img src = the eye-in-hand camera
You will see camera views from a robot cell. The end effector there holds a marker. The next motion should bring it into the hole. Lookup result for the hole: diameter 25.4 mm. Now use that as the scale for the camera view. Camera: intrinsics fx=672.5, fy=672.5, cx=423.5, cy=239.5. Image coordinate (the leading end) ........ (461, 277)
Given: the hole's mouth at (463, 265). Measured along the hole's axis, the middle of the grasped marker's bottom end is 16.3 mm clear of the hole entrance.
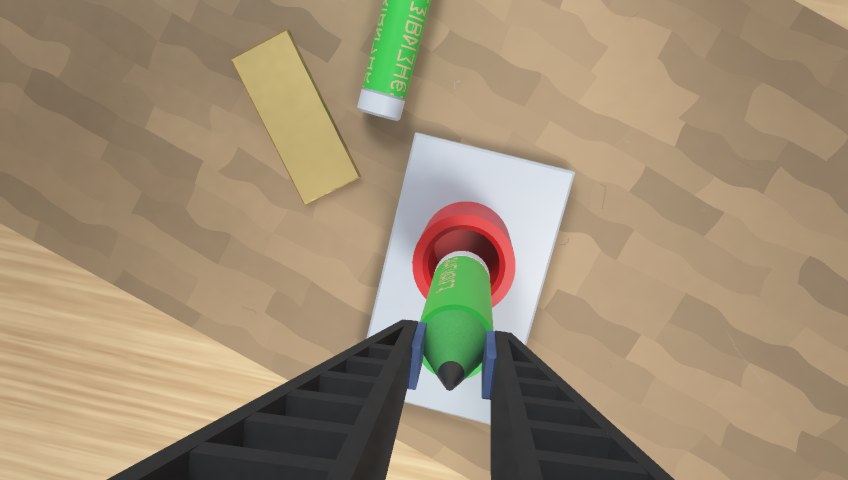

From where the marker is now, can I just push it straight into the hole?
Yes. It's lined up and straight, so push it straight in.
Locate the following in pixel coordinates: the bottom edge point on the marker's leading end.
(461, 301)
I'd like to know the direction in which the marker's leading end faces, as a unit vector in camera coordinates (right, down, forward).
[0.08, -0.17, 0.98]
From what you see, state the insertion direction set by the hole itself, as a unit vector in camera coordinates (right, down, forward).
[0.08, -0.17, 0.98]
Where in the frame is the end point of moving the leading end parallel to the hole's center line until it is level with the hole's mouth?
(463, 267)
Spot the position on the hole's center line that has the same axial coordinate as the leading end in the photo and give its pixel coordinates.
(462, 276)
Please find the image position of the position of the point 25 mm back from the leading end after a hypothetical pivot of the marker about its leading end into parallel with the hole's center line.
(459, 296)
